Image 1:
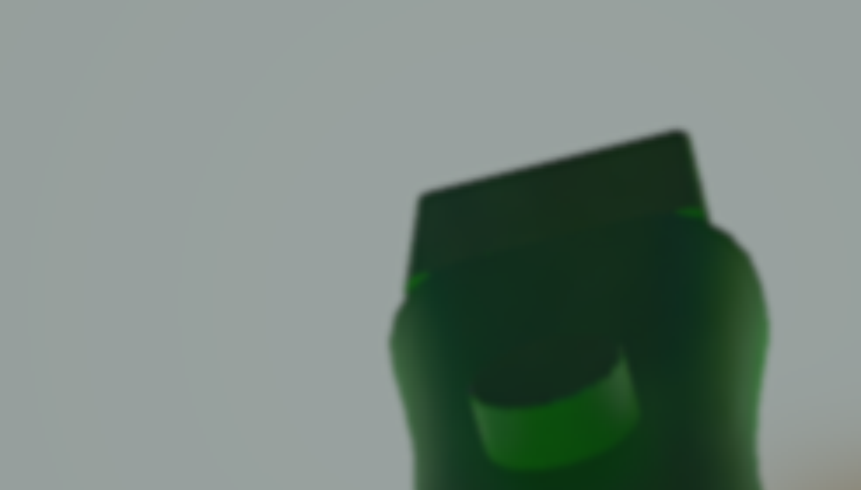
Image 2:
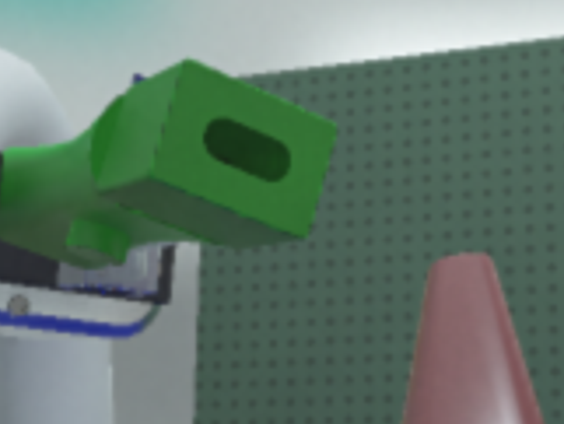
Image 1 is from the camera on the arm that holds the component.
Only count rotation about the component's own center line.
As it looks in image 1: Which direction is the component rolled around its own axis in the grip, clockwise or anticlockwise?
Anticlockwise

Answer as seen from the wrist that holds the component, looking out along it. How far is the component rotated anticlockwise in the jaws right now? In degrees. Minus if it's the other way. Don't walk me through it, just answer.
11.5

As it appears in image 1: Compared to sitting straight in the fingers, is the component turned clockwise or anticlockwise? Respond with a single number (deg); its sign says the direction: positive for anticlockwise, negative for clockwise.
11.5
